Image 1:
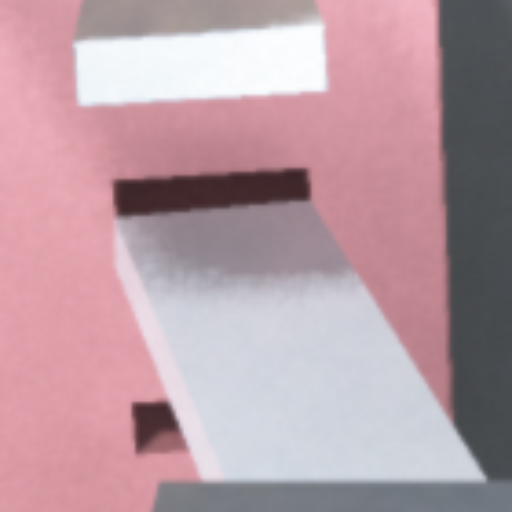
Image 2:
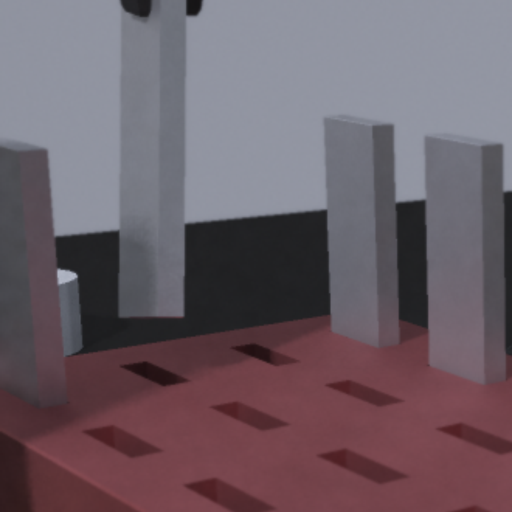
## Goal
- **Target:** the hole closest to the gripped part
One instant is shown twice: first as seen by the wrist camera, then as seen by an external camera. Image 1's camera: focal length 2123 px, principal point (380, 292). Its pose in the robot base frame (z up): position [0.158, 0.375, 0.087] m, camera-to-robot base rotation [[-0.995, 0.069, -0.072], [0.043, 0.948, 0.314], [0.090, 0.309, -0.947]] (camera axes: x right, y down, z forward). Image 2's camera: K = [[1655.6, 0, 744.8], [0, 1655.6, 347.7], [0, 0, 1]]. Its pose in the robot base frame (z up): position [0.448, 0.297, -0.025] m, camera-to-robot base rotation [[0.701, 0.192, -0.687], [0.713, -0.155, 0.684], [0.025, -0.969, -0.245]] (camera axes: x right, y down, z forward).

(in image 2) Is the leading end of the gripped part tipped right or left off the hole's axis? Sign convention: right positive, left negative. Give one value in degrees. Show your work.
Leading end at (150, 318)
50 mm back along its center line: (152, 48)
If it were straight, that would be at (133, 44)
The difference has a component of 19.8 px right
At about 5.84 px/mm, that's 19.8 / 5.84 = 3.4 mm
Its tail end leans asin(3.4 / 50) = 4° that way, so its leading end points left
Answer: -4

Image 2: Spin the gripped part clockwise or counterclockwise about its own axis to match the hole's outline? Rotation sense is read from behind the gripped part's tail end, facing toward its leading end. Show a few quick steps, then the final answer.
Across its leading end, its midline runs from (137, 317) to (163, 318)
Matched to the hole, that would run from (138, 317) to (163, 318)
So it's rolled about 2° clockwise
Answer: Counterclockwise

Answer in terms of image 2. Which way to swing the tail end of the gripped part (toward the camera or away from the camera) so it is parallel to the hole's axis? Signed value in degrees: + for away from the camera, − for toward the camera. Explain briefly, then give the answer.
If it were straight, the gripped part would be seen about 77° from end-on
It's seen about 91° from end-on
Its tail end leans 91 - 77 = 14° away from the camera, so its leading end points toward the camera
Answer: -14
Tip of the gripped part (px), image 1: (213, 232)
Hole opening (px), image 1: (212, 201)
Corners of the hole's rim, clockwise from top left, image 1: (112, 180), (309, 167), (312, 222), (116, 236)
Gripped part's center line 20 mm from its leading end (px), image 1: (265, 332)
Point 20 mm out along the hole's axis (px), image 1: (216, 263)
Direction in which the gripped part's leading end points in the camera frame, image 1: [-0.28, -0.44, 0.85]
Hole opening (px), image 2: (154, 373)
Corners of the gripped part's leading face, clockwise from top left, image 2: (118, 318), (157, 317), (183, 317), (143, 318)
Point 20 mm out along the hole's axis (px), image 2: (147, 268)
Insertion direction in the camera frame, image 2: [-0.03, 0.97, 0.25]
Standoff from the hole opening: 10.7 mm
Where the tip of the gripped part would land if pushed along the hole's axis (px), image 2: (154, 373)
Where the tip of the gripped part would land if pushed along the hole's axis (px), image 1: (211, 200)

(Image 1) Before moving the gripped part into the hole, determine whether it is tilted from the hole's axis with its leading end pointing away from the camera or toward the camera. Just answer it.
Toward

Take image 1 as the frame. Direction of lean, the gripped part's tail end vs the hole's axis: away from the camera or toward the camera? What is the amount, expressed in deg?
9° away
